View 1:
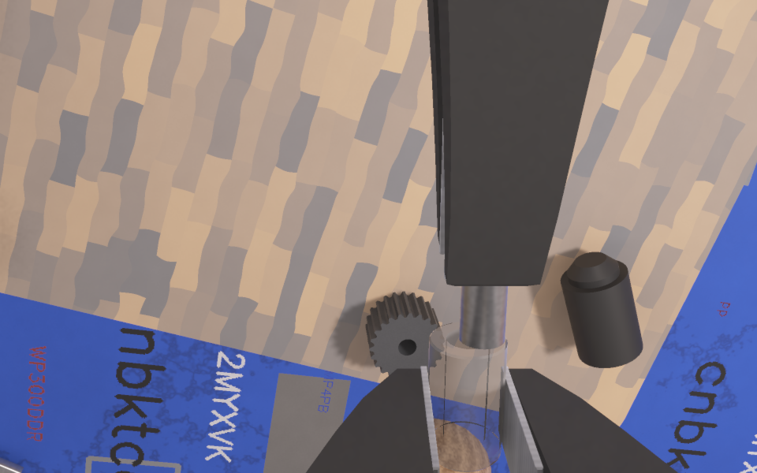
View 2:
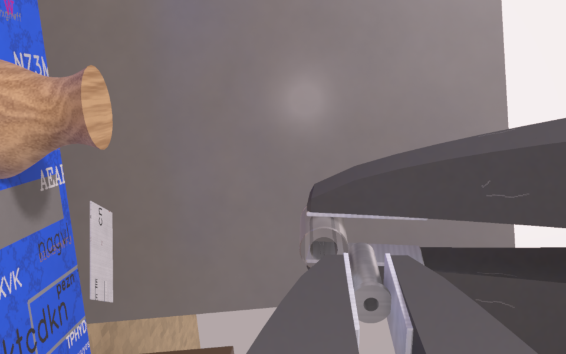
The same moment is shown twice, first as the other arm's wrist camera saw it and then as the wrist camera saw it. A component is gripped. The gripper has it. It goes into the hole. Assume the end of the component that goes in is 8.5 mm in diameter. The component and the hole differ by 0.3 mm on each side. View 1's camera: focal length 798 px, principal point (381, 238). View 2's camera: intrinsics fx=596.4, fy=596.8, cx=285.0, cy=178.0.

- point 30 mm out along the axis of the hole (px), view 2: (326, 295)
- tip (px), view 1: (481, 338)
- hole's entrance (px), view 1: (468, 338)
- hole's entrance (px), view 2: (323, 249)
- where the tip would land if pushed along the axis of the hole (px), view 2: (359, 246)
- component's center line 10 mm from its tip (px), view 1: (484, 289)
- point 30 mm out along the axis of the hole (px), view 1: (474, 197)
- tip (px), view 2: (361, 254)
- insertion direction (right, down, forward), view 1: [0.00, 0.94, 0.35]
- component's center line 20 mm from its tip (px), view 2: (367, 285)

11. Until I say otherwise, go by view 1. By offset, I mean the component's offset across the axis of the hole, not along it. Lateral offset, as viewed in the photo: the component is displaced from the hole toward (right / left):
Right

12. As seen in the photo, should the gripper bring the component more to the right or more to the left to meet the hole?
It should bring it more to the left.
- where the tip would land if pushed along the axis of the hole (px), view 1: (480, 366)

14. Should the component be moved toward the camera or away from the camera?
away from the camera

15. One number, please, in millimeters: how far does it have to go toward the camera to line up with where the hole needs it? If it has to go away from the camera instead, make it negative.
-11.2 mm
